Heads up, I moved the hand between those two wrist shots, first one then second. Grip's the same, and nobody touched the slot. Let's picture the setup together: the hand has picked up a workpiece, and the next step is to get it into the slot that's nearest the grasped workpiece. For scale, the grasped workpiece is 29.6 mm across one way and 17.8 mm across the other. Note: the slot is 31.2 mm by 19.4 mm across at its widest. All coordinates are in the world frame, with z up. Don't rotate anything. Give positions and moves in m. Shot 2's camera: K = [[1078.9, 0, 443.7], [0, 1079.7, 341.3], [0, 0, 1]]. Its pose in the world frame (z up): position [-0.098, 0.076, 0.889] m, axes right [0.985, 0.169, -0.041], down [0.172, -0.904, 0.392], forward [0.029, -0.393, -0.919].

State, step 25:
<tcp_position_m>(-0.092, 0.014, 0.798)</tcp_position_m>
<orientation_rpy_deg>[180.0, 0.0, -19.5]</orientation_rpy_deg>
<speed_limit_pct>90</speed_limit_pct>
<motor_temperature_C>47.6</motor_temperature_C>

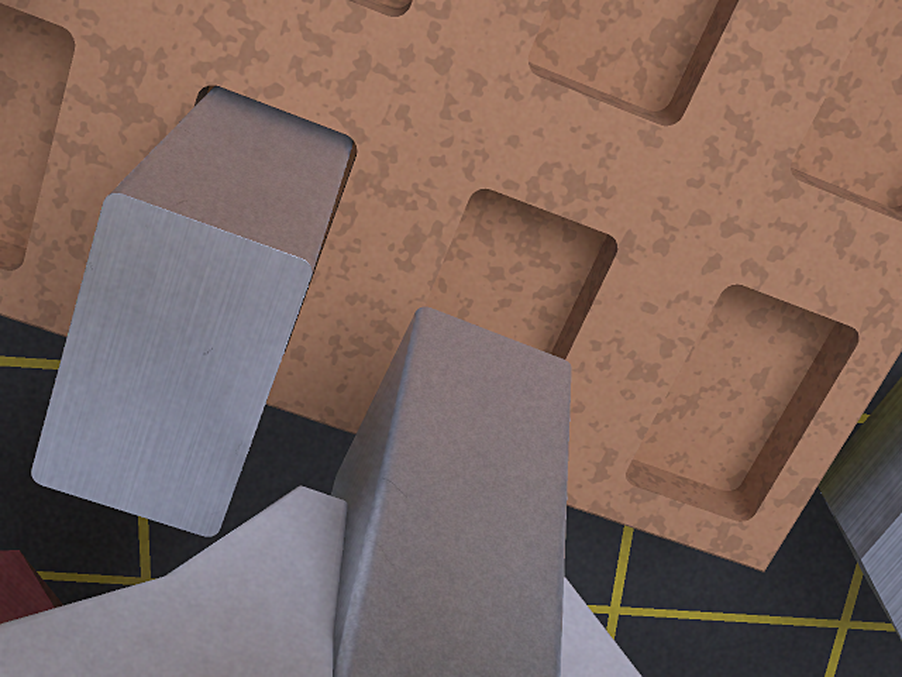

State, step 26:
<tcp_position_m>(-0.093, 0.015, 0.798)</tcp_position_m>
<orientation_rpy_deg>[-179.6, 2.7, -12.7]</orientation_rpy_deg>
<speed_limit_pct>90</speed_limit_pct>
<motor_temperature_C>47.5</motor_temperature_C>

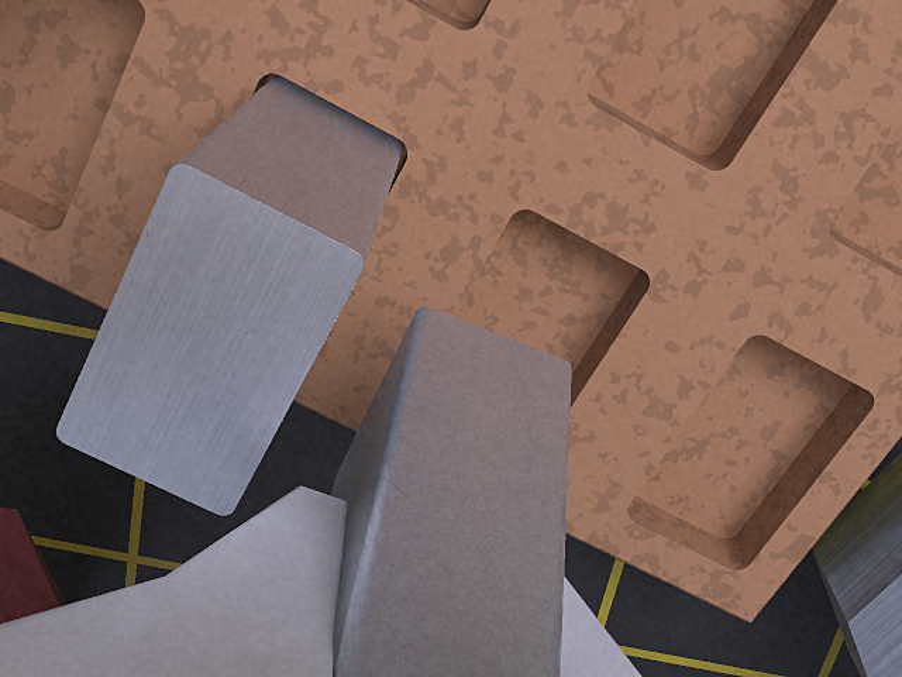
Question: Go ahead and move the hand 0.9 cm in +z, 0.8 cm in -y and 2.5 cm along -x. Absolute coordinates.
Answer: (-0.118, 0.007, 0.807)

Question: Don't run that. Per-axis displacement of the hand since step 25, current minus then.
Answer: (-0.001, 0.001, 0.000)

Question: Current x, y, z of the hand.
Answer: (-0.093, 0.015, 0.798)
